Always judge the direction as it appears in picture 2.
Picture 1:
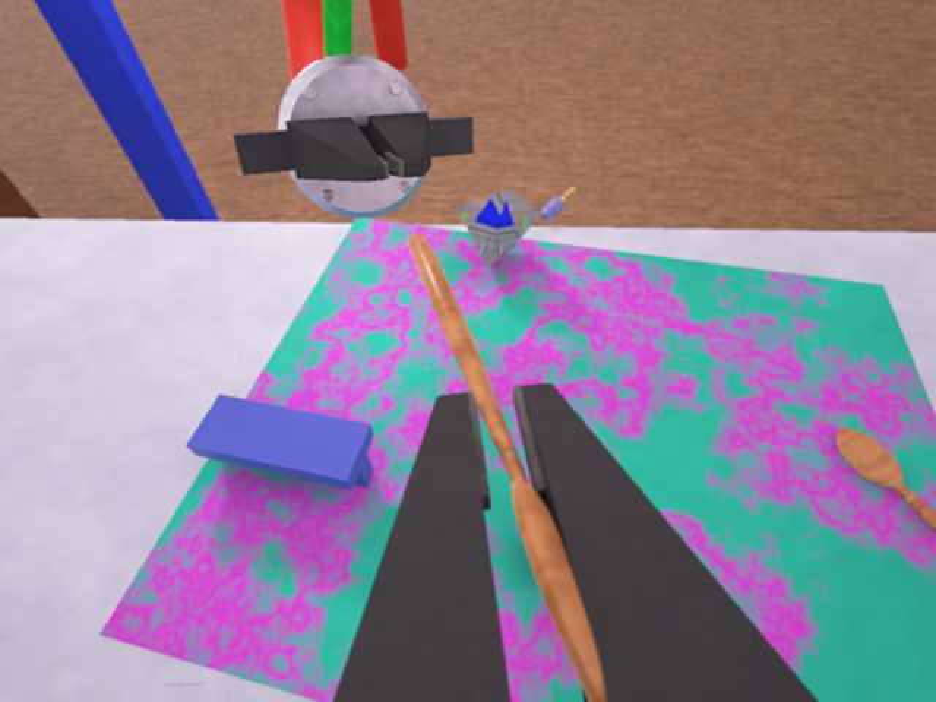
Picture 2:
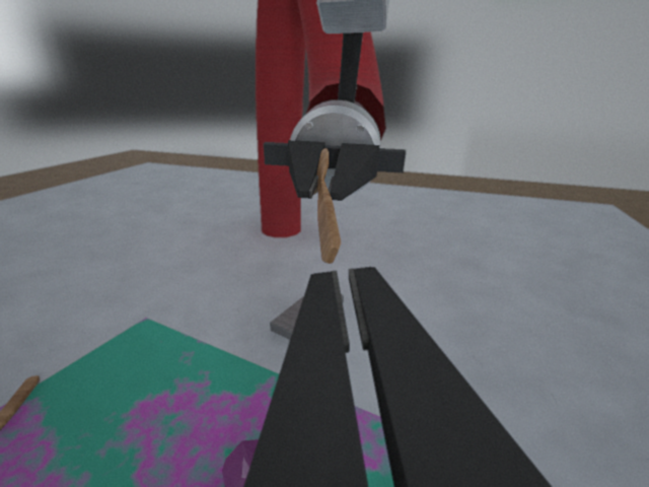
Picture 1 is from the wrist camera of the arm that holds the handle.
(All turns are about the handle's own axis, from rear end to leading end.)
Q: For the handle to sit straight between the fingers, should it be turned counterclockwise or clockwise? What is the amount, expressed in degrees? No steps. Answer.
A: 20° counterclockwise

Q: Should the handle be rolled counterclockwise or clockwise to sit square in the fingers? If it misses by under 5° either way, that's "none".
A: Counterclockwise
